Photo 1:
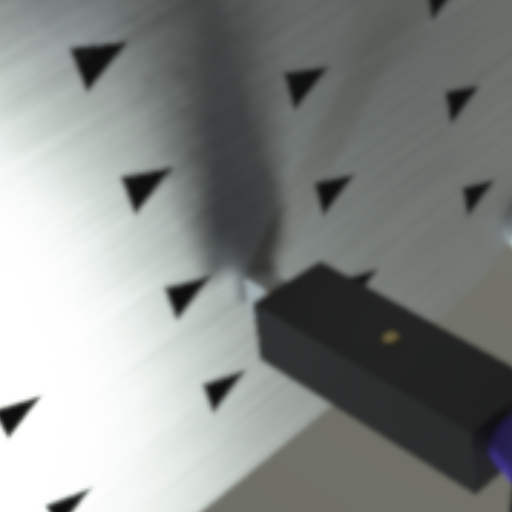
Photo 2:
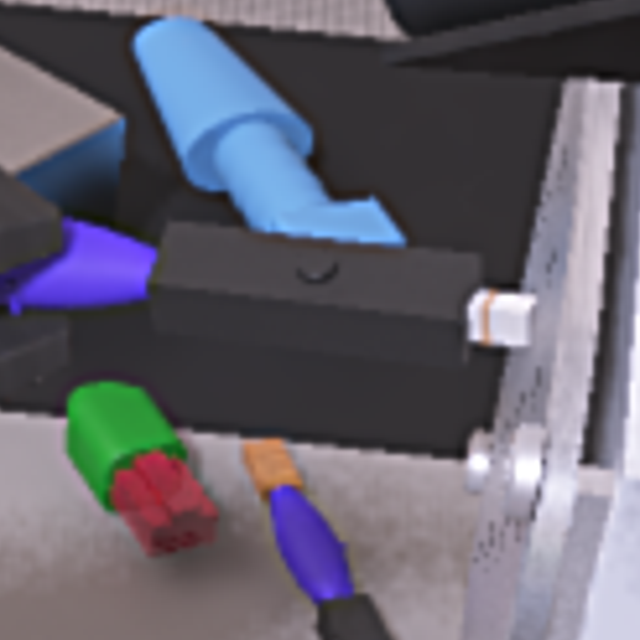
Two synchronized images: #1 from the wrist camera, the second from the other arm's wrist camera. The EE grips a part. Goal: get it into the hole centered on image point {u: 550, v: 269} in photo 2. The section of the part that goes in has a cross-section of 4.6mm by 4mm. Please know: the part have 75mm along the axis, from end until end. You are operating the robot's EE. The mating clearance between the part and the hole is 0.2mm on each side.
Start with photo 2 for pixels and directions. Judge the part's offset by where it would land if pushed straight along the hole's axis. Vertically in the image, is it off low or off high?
Low
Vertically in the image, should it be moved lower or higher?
Higher
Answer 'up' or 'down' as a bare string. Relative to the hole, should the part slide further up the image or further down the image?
up
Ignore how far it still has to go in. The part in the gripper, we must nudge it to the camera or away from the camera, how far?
To the camera, 11.1 mm.
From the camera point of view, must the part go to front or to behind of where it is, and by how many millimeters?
To front, 11.1 mm
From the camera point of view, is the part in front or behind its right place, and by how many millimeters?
Behind, 11.1 mm
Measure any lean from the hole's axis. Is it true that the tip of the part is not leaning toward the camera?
No
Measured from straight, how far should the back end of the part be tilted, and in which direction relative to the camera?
11°, toward the camera
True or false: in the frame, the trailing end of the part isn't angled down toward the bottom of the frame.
False
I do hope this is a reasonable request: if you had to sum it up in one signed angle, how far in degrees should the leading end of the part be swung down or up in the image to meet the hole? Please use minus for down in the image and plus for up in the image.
-3°
